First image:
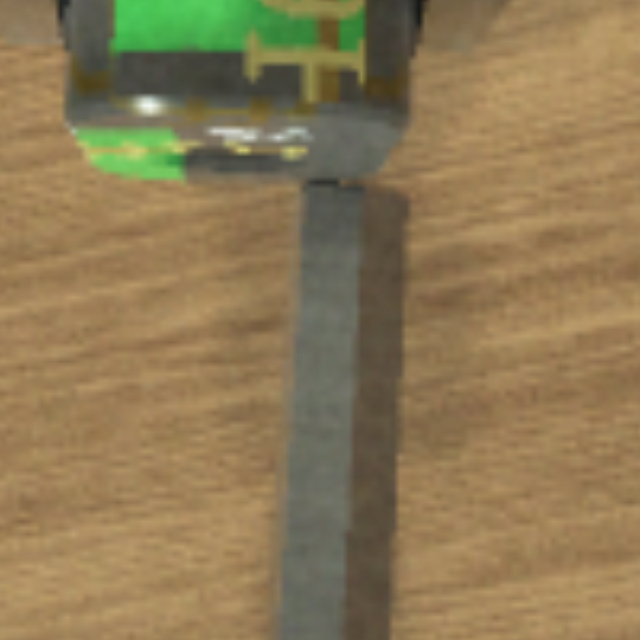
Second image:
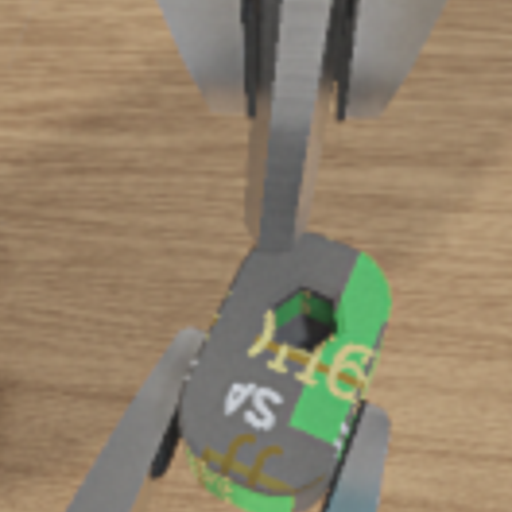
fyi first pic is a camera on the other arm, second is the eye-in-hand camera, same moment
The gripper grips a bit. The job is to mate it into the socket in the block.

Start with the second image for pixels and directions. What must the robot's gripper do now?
Swing the bit's tail end 3° left, pivoting on its leading end. Turn it 21° clockwise, as seen from its tail end. Move the bit 4.8 mm right and 12.7 mm towards the camera. Then guide it straight in.
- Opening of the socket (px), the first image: (231, 162)
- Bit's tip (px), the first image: (350, 187)
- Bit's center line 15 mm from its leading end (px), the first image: (340, 394)
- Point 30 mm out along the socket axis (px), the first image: (221, 628)
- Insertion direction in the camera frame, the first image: [0.02, -0.96, 0.30]
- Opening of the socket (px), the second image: (306, 315)
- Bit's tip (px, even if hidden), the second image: (275, 225)
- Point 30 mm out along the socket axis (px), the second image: (314, 215)
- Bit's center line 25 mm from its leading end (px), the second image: (286, 139)
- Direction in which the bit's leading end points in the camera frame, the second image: [-0.09, 0.59, 0.80]
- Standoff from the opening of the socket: 0.3 mm
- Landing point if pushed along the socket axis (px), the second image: (275, 227)
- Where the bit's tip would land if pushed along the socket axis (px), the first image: (350, 182)

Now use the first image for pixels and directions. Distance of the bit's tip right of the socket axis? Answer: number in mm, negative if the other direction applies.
8.7

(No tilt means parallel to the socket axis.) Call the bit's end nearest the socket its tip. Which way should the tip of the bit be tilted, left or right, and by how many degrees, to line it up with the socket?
Left, 3 degrees

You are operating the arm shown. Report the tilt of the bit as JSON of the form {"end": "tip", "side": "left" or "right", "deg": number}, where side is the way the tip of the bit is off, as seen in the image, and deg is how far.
{"end": "tip", "side": "right", "deg": 3}
